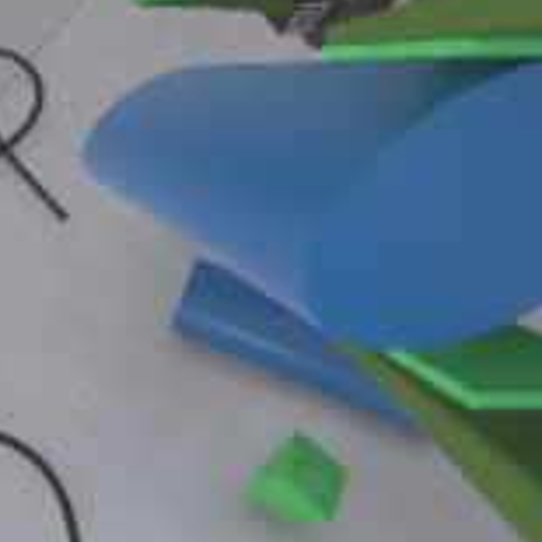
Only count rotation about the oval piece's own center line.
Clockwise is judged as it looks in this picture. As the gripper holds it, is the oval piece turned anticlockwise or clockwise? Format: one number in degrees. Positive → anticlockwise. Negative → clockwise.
+31

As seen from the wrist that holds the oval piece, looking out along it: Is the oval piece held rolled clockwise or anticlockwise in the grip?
anticlockwise

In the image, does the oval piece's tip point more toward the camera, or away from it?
away

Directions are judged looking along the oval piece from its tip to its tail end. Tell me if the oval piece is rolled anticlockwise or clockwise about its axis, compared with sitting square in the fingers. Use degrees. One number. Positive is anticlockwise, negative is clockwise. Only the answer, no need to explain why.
-31

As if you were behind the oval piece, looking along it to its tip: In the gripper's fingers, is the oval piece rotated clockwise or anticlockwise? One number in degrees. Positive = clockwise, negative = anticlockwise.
-31
